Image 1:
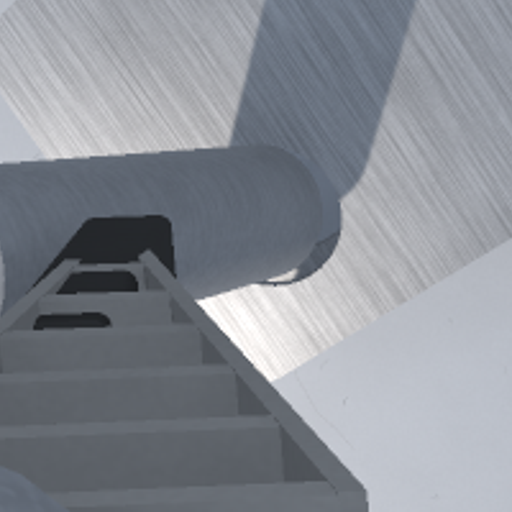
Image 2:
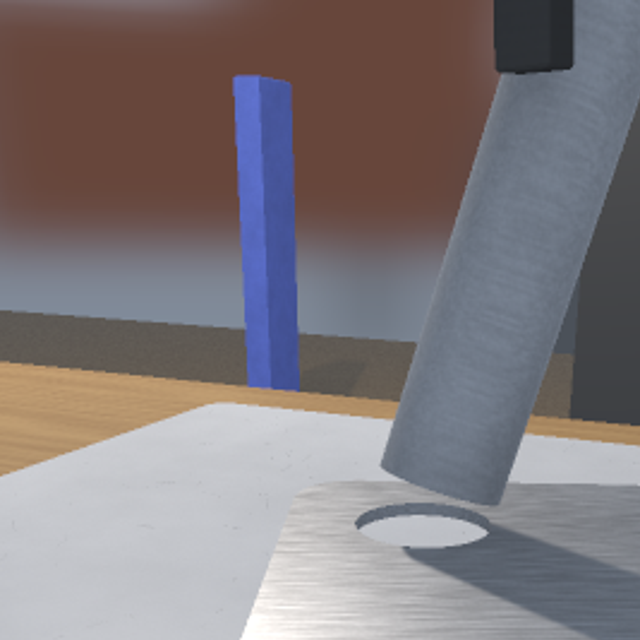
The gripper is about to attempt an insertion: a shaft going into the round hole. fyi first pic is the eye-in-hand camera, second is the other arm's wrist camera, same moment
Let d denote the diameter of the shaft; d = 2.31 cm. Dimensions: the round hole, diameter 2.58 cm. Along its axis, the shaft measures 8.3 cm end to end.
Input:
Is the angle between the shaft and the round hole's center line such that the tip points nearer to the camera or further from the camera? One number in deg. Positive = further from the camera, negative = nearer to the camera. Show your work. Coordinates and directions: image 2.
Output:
If it were straight, the shaft would be seen about 73° from end-on
It's seen about 82° from end-on
Its rear end leans 82 - 73 = 9° further from the camera, so its tip points nearer to the camera
Final answer: -9

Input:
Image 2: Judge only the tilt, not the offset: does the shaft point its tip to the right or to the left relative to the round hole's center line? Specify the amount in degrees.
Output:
left, 17°

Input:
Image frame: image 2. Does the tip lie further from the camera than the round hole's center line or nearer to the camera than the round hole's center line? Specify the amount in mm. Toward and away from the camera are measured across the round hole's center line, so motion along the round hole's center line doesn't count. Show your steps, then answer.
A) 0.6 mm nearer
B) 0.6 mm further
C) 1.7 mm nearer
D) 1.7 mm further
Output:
Image 2: tip at (439, 484), round hole at (423, 523)
Image 1: tip at (261, 211), round hole at (270, 217)
Let g be the gap along the axis, d the offset away from image 2's camera, and s the offset to the right in image 2
s ≈ 2.9 mm
In image 2 it looks 7.3 mm out along the axis: 0.95 g + 0.32 d = 7.3
In image 1 it looks 0.1 mm out along the axis: 0.33 g + 0.86 d - 0.39 s = 0.1
Solving: g = 8.3 mm, d = -1.7 mm
Final answer: C

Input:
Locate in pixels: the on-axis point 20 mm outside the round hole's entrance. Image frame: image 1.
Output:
(247, 250)

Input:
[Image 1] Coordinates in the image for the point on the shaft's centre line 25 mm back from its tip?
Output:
(187, 225)

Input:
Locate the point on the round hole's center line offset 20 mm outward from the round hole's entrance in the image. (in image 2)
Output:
(425, 418)

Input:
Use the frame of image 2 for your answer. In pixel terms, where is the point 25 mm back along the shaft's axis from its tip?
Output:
(483, 350)

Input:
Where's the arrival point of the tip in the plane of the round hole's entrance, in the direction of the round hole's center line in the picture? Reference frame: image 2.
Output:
(438, 527)

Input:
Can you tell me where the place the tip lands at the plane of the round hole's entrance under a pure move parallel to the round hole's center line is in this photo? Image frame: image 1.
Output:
(270, 199)
